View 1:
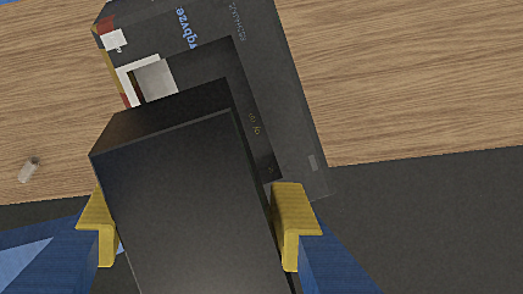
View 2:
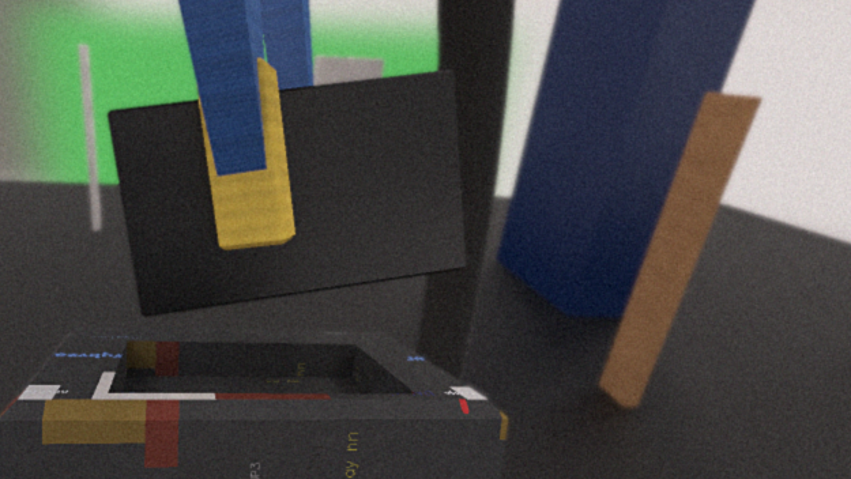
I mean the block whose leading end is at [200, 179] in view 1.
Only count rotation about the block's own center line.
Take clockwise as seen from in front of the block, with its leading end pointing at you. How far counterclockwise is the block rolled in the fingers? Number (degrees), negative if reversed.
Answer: -21

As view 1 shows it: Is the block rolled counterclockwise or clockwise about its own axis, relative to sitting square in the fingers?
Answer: Counterclockwise

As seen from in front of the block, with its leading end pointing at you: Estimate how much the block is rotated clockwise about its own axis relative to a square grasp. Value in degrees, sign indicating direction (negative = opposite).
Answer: 21
